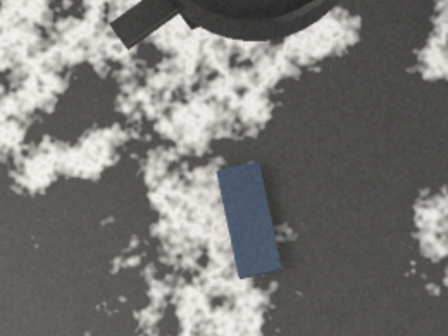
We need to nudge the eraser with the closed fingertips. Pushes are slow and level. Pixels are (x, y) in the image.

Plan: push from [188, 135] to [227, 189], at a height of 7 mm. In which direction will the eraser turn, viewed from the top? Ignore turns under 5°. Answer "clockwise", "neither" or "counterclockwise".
neither
